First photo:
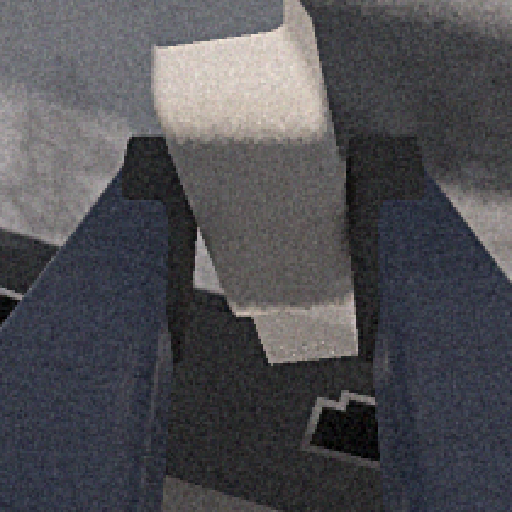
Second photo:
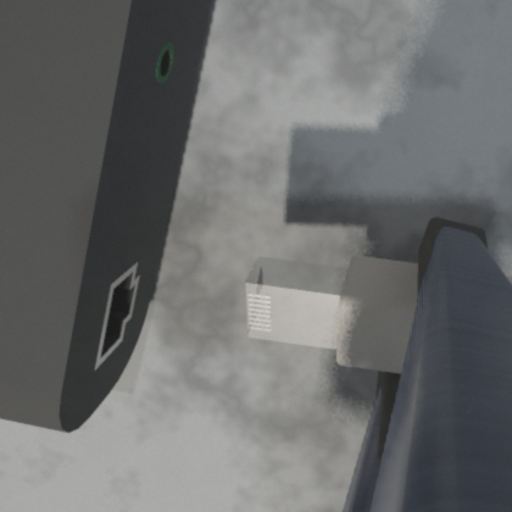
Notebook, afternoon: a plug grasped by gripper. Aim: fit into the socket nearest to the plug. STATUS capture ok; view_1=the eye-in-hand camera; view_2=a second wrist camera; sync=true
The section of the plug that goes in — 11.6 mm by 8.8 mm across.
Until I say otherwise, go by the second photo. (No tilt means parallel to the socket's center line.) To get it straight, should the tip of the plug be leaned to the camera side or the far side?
Lean it 9° to the camera side.
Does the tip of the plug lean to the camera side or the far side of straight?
It leans to the far side, by 9°.
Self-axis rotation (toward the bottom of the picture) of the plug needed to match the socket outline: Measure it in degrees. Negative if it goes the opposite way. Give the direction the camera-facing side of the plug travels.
-19
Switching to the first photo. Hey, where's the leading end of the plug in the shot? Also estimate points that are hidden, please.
(313, 339)
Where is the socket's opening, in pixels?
(356, 434)
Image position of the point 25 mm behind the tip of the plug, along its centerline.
(279, 222)
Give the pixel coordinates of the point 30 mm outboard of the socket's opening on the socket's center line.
(369, 317)
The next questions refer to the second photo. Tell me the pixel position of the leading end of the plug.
(252, 296)
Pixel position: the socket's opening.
(116, 314)
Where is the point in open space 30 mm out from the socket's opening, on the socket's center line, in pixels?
(303, 357)
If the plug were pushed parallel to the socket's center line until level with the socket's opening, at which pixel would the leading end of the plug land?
(130, 267)
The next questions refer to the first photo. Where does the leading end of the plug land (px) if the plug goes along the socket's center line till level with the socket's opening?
(310, 412)
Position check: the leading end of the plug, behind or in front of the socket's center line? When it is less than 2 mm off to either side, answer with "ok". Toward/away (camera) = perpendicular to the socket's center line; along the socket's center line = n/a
Behind
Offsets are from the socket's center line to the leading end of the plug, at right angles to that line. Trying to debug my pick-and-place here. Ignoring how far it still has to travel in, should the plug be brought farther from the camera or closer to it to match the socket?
Closer
